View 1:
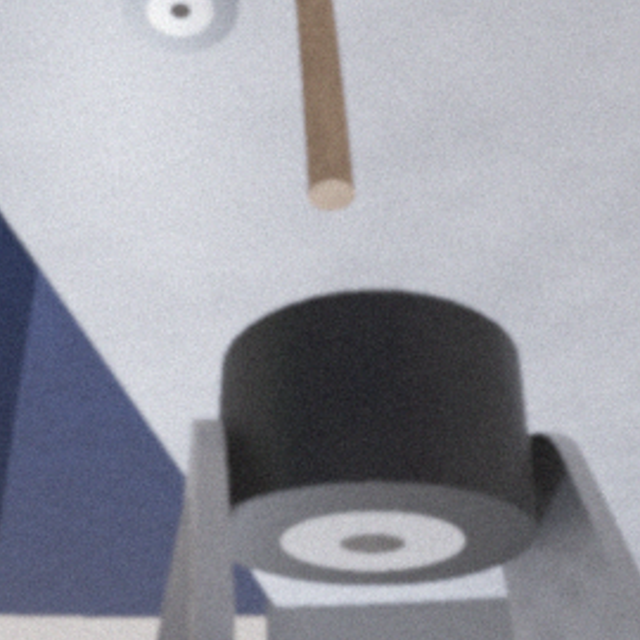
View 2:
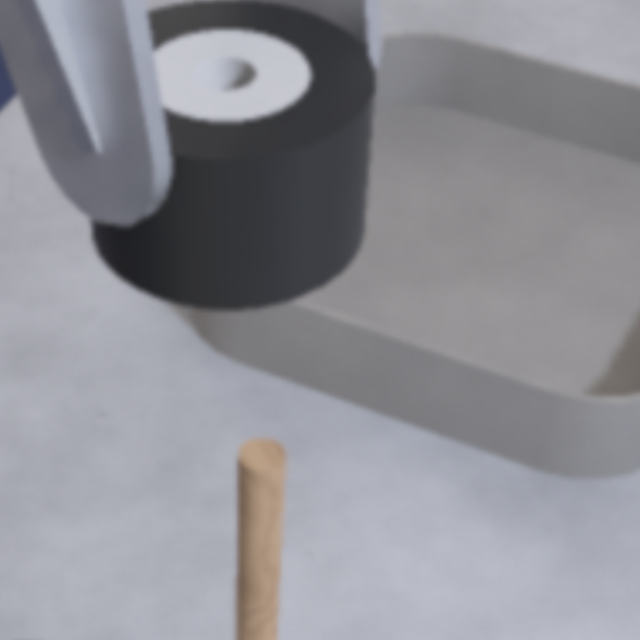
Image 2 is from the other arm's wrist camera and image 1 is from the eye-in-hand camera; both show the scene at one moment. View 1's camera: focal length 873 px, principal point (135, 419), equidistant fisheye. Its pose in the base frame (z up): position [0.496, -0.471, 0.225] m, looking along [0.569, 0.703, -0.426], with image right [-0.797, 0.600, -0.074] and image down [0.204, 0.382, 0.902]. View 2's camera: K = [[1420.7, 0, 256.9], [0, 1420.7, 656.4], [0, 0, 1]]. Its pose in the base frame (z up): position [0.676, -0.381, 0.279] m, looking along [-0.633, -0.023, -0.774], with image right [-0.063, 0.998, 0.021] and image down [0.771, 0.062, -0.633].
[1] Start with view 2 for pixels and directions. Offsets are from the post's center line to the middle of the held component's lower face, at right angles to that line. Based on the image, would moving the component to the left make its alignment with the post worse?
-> Yes
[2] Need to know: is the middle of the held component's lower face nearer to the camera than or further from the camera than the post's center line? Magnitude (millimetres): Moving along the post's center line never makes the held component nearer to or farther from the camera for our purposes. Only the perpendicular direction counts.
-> Further, 6.2 mm
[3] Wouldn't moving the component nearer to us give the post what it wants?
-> Yes
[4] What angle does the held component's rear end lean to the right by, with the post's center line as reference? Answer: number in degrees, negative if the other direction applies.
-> -1
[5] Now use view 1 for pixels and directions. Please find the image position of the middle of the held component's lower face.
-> (371, 369)
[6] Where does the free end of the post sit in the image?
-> (331, 196)
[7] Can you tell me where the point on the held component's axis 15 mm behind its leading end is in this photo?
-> (372, 497)
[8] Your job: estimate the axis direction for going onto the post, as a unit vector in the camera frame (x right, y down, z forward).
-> [0.07, -0.90, 0.43]
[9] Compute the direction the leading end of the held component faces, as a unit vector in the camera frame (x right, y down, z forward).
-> [0.10, -0.90, 0.43]
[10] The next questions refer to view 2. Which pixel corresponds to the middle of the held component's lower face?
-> (228, 228)
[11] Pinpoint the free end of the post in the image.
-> (262, 454)
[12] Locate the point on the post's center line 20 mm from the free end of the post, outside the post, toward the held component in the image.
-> (266, 334)
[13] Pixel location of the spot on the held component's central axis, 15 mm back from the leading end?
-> (226, 115)
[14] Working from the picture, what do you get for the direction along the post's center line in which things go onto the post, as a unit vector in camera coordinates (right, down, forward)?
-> [-0.02, 0.63, 0.77]
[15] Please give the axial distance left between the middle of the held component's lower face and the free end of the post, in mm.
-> 30.9 mm
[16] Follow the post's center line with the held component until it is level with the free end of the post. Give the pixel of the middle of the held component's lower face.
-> (227, 422)
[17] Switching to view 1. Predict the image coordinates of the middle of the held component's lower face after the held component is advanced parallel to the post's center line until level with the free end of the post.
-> (354, 159)
